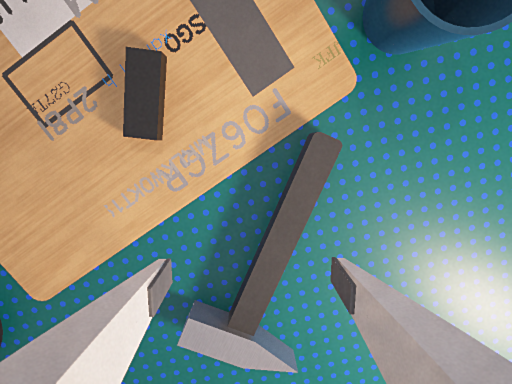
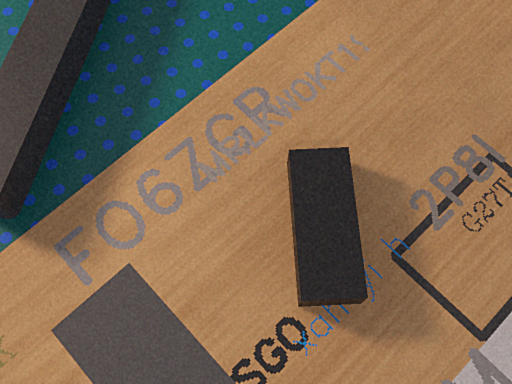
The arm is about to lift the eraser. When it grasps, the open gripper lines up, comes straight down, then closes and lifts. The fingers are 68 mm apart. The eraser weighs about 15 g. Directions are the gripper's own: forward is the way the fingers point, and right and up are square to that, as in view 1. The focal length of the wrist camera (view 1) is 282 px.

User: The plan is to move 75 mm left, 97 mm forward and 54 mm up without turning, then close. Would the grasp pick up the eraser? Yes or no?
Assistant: Yes
